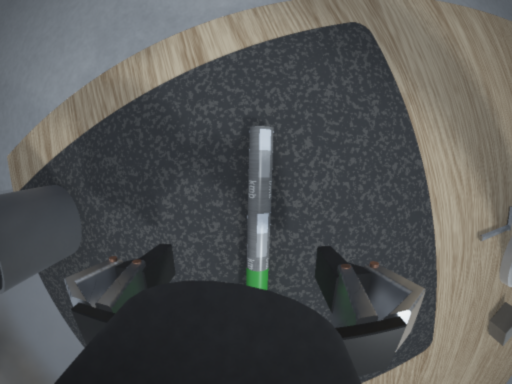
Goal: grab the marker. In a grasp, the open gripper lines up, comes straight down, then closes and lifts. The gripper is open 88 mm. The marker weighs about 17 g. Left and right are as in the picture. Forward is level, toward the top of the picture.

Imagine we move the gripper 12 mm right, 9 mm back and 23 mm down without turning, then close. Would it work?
No.

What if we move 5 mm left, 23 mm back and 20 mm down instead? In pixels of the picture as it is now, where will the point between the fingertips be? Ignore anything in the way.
[238, 279]

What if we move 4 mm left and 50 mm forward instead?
[235, 180]
